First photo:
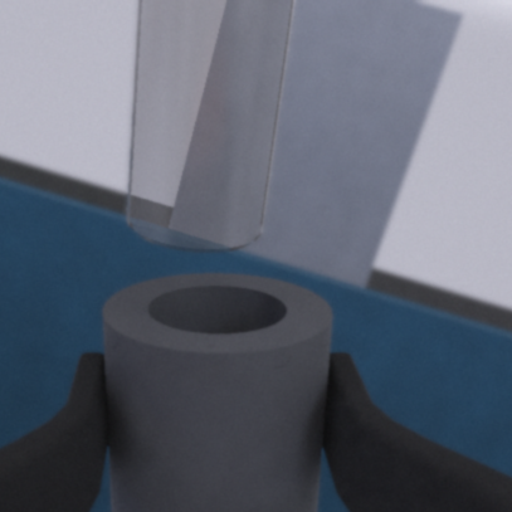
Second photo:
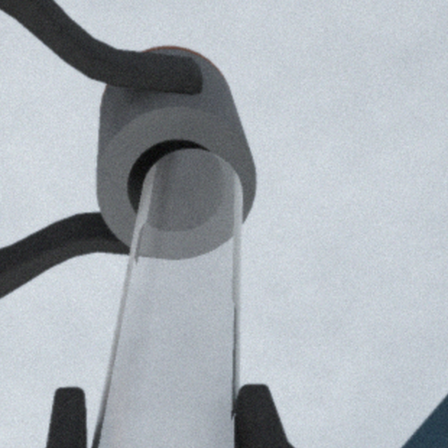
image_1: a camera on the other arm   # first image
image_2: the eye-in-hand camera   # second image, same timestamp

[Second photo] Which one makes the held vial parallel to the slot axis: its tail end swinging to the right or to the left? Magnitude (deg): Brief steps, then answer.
Leading end at [192, 193]
50 mm back along its center line: [176, 341]
If it were straight, that would be at [213, 322]
The difference has a component of 39.4 px to the left
At about 6.58 px/mm, that's 39.4 / 6.58 = 6.0 mm
Its tail end leans asin(6.0 / 50) = 7° that way, so its leading end points to the right
Final answer: right, 7°

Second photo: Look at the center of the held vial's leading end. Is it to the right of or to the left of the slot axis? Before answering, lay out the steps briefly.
Leading end at [192, 193], slot at [176, 187]
Gap along the axis ≈ 11.2 mm
Pushed straight in, it lands at [188, 172]
Its miss has a component of 14.6 px to the right
Scale that way ≈ 4.87 px/mm
Offset = 14.6 / 4.87 = 3.0 mm
Final answer: right

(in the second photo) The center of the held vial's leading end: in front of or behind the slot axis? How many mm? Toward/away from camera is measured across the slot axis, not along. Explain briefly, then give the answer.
The second photo: leading end at [192, 193], slot at [176, 187]
The first photo: leading end at [194, 229], slot at [217, 308]
Let g be the gap along the axis, d the offset away from the second photo's camera, and s the offset to the right in the second photo
s ≈ 3.0 mm
In the second photo it looks 1.7 mm out along the axis: 0.38 g + 0.93 d - 0.02 s = 1.7
In the first photo it looks 11.2 mm out along the axis: 0.94 g + 0.11 d + 0.33 s = 11.2
Solving: g = 11.2 mm, d = -2.7 mm
Final answer: in front, 2.7 mm

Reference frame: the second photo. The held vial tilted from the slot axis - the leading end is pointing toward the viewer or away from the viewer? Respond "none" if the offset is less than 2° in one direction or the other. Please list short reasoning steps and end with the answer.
If it were straight, the held vial would be seen about 23° from end-on
It's seen about 27° from end-on
Its tail end leans 27 - 23 = 4° away from the viewer, so its leading end points toward the viewer
Final answer: toward
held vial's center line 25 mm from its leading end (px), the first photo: [212, 44]
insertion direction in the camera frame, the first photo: [0.00, 0.91, 0.41]
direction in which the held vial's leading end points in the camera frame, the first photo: [-0.09, 0.87, 0.49]
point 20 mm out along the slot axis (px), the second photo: [181, 227]
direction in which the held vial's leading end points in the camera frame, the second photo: [0.10, -0.62, 0.78]
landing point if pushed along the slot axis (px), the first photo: [193, 303]

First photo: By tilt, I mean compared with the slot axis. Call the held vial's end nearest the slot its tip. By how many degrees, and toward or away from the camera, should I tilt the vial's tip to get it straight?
6 degrees, toward the camera.

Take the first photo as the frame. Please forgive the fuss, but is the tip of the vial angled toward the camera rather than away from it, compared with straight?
No
